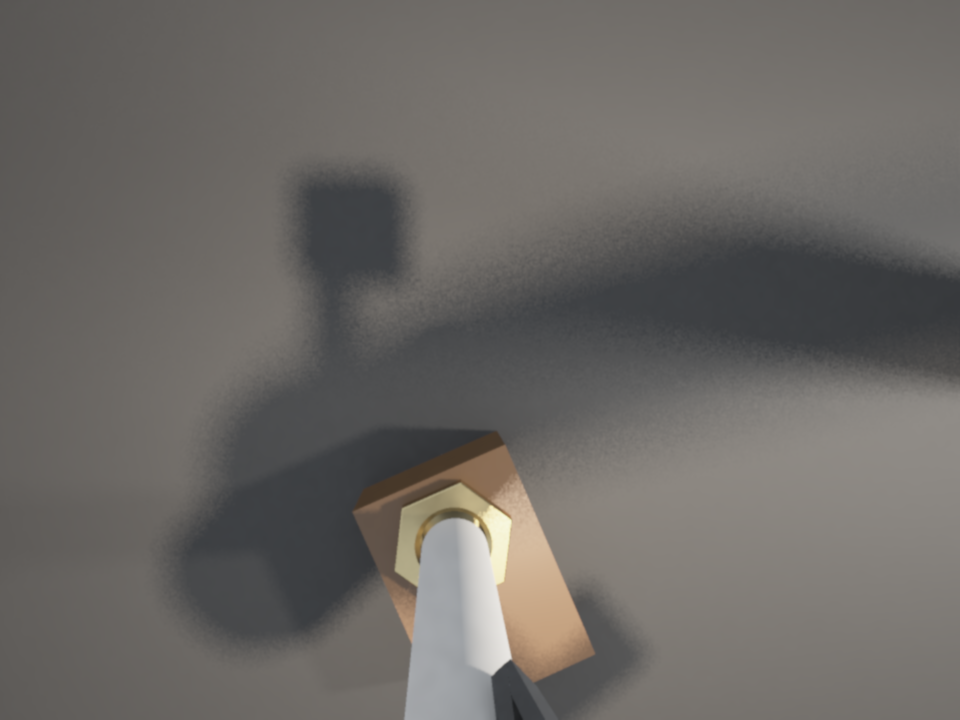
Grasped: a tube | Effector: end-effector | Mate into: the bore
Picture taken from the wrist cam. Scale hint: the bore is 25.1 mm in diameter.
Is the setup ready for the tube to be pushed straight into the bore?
Yes. It's lined up and straight, so push it straight in.
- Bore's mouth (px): (453, 545)
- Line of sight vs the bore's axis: 19 deg
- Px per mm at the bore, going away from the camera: 2.6
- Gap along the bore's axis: 6.3 mm
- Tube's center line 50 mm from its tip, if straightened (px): (459, 613)
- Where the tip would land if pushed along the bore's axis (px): (454, 545)
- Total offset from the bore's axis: 0.3 mm
